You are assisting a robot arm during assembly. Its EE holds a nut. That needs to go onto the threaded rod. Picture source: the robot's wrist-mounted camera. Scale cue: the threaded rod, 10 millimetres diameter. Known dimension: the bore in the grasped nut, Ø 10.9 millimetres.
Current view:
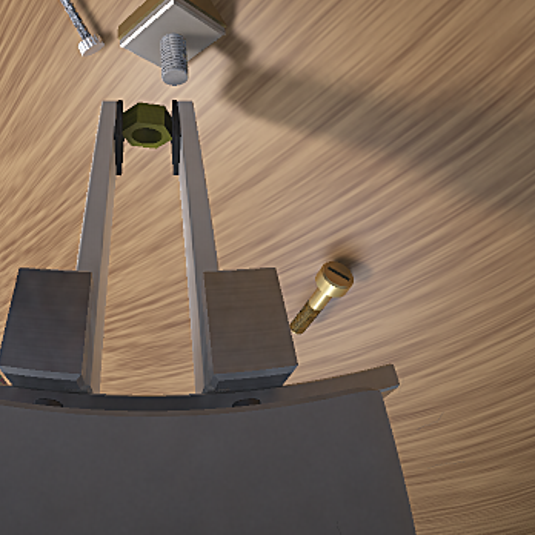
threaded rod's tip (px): (175, 78)
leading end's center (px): (148, 115)
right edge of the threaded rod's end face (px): (188, 77)
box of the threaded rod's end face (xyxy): [161, 69, 188, 86]
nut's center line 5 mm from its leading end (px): (147, 127)
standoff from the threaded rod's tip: 10.9 mm
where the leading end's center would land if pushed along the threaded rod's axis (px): (148, 91)
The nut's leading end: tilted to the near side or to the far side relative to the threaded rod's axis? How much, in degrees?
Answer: far side, 0.7°
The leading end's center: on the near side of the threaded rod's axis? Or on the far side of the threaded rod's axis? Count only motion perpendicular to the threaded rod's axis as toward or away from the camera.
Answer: far side
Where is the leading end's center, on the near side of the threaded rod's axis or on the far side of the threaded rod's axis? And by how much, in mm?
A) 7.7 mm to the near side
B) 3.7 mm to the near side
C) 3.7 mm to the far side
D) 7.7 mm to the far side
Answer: D
